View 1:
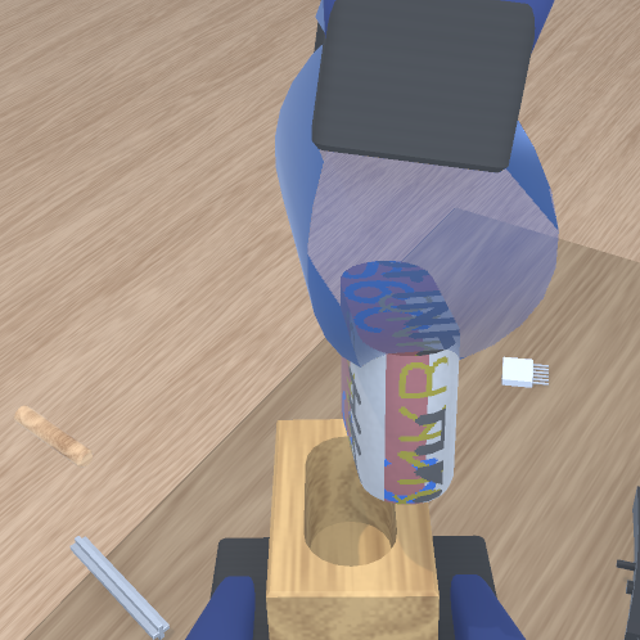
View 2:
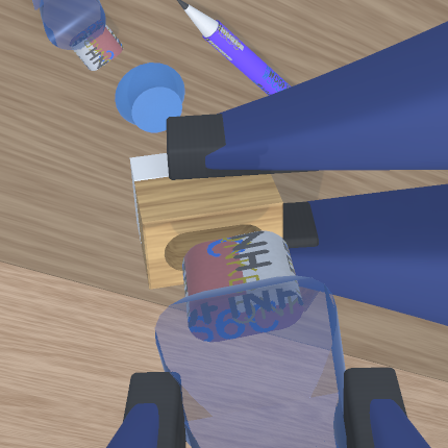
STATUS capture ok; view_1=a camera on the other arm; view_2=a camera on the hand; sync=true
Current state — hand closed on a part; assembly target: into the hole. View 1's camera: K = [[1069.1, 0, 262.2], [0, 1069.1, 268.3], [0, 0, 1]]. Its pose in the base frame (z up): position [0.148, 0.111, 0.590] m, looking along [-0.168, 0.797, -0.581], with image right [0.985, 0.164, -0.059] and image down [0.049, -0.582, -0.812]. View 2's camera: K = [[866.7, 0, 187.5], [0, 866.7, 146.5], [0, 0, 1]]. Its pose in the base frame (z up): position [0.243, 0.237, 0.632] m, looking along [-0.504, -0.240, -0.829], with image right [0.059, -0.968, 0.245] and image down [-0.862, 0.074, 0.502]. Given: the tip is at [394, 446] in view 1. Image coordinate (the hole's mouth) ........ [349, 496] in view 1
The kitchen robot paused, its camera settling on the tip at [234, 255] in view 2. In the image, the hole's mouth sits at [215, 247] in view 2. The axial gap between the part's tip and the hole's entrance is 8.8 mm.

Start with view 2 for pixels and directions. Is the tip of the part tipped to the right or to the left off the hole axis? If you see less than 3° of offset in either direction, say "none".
Right
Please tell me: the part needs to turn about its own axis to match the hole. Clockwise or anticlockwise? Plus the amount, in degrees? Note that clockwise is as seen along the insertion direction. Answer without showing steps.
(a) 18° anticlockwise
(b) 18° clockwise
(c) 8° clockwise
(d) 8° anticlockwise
c
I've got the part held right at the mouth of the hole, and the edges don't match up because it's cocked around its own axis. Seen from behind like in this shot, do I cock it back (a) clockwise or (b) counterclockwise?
a
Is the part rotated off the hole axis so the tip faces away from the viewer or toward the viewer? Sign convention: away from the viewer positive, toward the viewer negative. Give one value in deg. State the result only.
2
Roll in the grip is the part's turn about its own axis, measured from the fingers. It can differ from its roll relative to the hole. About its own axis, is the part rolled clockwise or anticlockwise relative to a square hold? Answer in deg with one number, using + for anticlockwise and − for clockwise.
7
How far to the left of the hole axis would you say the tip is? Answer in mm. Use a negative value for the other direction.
-3.1
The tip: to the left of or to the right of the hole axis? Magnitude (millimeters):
Right, 3.1 mm
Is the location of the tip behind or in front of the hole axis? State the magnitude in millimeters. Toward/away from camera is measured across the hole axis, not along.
In front, 4.3 mm
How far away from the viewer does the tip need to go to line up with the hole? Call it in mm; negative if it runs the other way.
4.3
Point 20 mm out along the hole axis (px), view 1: [345, 346]
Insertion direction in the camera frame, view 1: [0.06, 0.86, 0.51]
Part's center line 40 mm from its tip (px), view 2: [265, 423]
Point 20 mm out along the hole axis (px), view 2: [236, 317]
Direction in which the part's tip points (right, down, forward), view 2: [-0.07, -0.51, 0.85]
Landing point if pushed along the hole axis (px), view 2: [225, 227]
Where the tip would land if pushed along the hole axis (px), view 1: [394, 510]
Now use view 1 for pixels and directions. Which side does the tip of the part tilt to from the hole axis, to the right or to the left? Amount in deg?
Left, 1°
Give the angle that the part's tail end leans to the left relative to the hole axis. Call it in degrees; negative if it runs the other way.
-1
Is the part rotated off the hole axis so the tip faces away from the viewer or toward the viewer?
Toward
